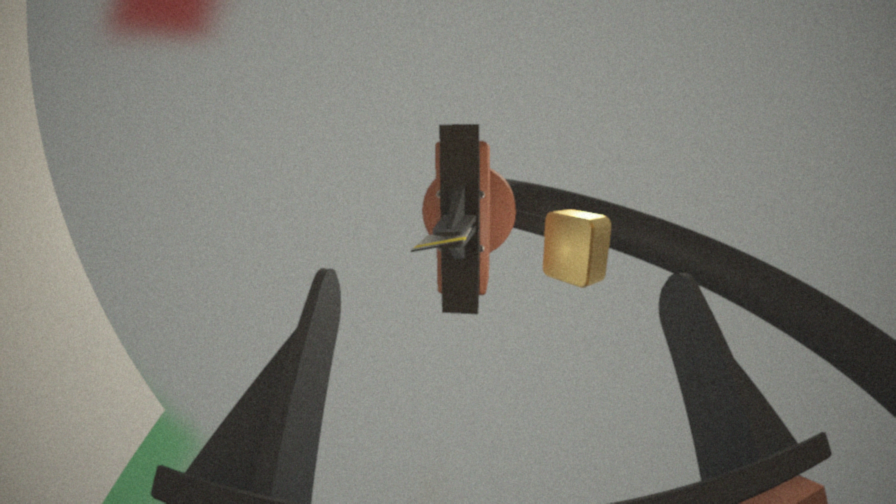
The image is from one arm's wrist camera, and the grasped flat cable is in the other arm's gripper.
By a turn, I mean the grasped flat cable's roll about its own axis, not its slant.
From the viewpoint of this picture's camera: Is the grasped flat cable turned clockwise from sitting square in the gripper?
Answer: No
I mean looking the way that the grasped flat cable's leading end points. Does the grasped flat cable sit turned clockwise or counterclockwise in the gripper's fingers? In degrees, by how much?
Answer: 12 degrees clockwise
